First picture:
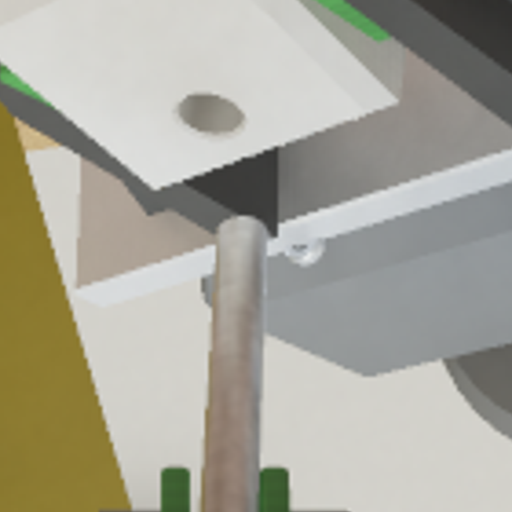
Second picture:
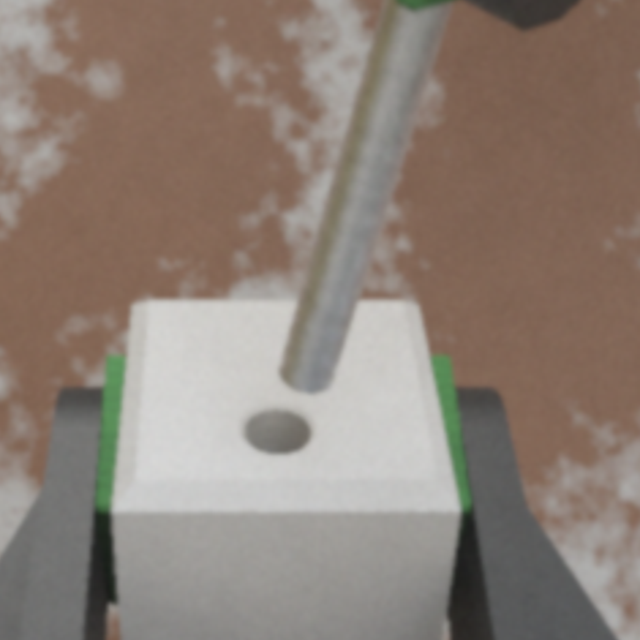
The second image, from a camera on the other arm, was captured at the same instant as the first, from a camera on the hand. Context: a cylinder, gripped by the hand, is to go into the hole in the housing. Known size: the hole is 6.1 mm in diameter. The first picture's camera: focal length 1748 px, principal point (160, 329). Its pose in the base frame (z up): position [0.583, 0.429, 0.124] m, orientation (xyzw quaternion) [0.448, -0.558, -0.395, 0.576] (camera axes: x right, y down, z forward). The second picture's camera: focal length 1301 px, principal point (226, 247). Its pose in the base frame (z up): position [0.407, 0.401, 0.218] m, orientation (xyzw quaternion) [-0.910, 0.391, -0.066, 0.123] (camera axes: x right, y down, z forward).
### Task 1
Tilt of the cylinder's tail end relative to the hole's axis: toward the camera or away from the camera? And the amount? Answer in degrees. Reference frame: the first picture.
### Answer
Toward, 12°
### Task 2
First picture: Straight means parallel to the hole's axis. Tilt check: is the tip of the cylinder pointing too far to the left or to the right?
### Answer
left
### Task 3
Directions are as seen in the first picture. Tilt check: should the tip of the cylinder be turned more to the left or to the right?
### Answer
right
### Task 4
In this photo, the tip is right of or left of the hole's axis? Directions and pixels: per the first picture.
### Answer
Right
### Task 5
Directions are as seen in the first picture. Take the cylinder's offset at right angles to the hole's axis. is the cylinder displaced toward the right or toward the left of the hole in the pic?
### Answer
toward the right
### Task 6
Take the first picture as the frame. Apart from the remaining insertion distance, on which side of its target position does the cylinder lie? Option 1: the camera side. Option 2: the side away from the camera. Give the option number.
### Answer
2
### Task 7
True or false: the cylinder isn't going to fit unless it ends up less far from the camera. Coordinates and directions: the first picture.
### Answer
True
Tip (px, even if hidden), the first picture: (242, 230)
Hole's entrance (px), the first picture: (209, 117)
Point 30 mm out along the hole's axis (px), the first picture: (149, 399)
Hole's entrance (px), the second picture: (277, 428)
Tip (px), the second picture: (303, 380)
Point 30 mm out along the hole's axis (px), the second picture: (286, 131)
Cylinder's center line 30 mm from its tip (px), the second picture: (407, 36)
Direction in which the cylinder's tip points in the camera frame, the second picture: [-0.21, 0.85, 0.48]
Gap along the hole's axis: 9.9 mm
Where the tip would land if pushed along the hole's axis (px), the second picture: (299, 470)
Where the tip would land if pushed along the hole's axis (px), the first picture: (259, 143)
